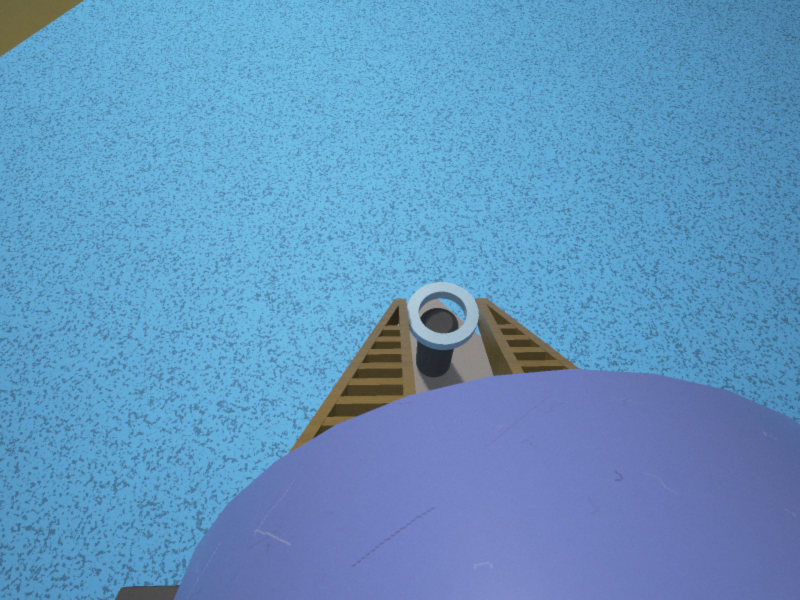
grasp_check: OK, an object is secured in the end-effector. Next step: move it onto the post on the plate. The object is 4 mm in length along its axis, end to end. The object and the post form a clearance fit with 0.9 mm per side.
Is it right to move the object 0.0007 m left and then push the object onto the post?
Yes. It's already straight, so go ahead.
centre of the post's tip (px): (439, 321)
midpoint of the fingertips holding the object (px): (440, 306)
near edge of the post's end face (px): (437, 333)
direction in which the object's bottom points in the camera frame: [0.01, 0.52, 0.85]
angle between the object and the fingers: 55.5°
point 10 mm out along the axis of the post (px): (441, 304)
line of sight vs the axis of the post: 29.4°
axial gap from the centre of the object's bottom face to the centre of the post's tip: 0.0014 m
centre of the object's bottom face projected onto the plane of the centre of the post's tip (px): (441, 320)
